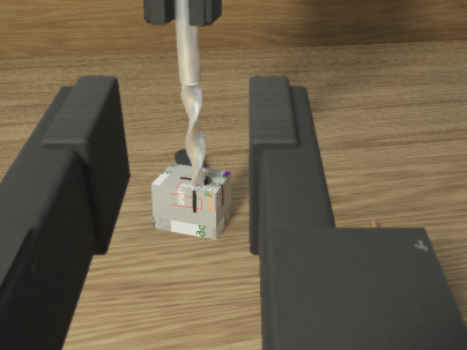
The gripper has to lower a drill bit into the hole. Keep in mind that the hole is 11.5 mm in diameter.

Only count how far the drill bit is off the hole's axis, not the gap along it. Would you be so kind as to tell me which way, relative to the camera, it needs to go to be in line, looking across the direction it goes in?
Away from the camera
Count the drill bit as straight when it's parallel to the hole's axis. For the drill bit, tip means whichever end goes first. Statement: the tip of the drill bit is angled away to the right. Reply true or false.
true
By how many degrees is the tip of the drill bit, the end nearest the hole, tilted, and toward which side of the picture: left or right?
3° to the right
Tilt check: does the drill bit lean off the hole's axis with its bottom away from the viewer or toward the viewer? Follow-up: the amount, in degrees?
toward, 2 degrees
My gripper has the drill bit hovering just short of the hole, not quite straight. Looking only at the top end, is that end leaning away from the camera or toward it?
Away from the camera.
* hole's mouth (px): (202, 180)
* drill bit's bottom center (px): (198, 181)
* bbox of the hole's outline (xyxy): [191, 176, 212, 185]
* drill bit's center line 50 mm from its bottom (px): (191, 92)
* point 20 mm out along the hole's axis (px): (201, 147)
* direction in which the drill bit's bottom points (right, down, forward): [0.05, 0.97, 0.24]
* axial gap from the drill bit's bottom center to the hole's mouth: 4 mm
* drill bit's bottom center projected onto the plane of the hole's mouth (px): (198, 188)
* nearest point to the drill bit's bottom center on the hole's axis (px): (202, 173)
